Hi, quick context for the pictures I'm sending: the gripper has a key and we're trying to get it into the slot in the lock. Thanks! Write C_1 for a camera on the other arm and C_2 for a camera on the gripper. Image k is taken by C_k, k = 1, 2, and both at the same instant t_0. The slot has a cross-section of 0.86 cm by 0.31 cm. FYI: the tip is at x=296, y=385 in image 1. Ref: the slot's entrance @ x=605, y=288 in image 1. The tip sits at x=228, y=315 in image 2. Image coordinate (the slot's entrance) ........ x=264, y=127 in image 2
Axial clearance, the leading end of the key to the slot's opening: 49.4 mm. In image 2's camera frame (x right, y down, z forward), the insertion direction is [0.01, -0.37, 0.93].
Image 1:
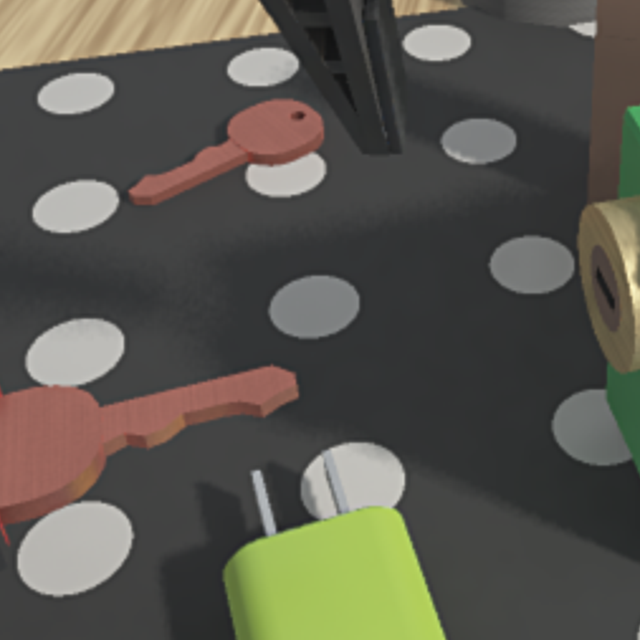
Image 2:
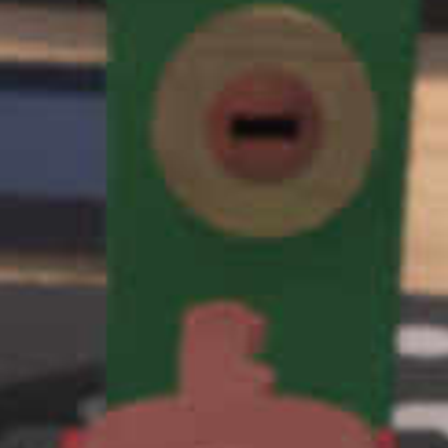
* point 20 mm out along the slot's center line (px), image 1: x=484, y=313
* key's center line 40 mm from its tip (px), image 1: x=25, y=452
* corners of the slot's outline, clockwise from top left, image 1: x=597, y=263, x=614, y=299, x=614, y=313, x=596, y=278
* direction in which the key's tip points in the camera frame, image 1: [0.95, -0.19, 0.26]
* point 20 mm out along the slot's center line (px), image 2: x=266, y=155
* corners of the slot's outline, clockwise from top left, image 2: x=229, y=113, x=300, y=115, x=299, y=141, x=228, y=139
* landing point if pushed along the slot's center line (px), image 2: x=231, y=213
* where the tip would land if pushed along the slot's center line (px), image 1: x=595, y=320
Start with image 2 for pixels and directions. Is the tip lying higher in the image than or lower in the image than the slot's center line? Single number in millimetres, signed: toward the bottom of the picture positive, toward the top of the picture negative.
10.5
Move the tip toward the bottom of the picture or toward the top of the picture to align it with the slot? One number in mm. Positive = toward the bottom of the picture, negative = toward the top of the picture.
-10.5
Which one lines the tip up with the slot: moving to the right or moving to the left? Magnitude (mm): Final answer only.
right, 4.0 mm
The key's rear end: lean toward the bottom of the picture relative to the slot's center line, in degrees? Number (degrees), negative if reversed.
2
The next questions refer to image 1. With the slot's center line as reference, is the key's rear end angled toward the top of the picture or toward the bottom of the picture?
down
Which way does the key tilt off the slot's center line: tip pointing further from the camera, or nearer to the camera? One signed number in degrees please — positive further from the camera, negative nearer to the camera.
-1
